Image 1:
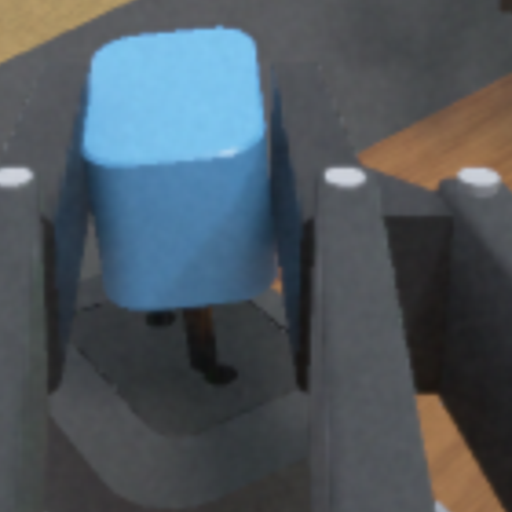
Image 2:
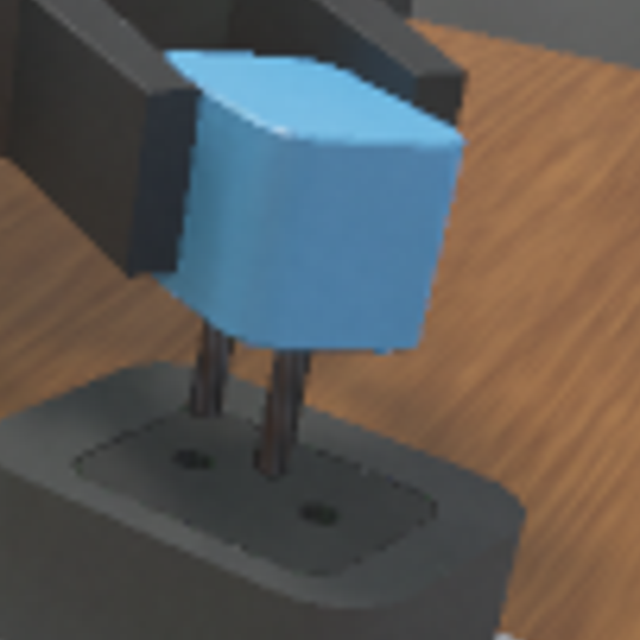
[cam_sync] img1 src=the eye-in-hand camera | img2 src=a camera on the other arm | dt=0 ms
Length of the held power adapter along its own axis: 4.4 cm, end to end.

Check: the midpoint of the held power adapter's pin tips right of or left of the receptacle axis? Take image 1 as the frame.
Right
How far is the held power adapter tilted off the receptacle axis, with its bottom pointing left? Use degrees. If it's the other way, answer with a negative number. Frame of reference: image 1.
-4
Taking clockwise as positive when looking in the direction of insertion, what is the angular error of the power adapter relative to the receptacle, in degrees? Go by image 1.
31°
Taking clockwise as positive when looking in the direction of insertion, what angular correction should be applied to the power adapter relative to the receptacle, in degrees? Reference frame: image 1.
-31°
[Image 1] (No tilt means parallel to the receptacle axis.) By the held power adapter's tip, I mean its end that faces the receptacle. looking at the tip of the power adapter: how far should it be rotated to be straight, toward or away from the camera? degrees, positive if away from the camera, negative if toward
-4°
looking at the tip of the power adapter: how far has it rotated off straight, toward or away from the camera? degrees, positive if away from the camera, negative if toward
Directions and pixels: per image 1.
+4°
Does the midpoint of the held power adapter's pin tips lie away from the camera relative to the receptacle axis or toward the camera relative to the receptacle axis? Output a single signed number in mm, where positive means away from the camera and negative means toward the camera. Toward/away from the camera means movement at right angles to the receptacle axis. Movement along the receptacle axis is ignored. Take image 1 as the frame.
-2.3
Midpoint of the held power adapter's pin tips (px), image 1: [203, 326]
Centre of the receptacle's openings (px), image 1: [188, 345]
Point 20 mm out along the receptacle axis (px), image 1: [183, 240]
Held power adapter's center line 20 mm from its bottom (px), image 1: [189, 223]
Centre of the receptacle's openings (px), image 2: [254, 486]
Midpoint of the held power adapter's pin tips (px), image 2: [235, 442]
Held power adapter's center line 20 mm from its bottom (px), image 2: [266, 289]
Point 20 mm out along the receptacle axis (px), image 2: [281, 339]
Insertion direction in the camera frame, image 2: [-0.08, 0.86, 0.50]
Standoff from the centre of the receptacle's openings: 5.2 mm
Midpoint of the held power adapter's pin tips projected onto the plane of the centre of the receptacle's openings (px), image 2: [228, 480]
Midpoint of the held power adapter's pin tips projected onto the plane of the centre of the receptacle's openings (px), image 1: [204, 352]
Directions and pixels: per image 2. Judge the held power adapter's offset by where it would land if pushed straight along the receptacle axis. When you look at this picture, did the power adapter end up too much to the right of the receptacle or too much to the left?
left
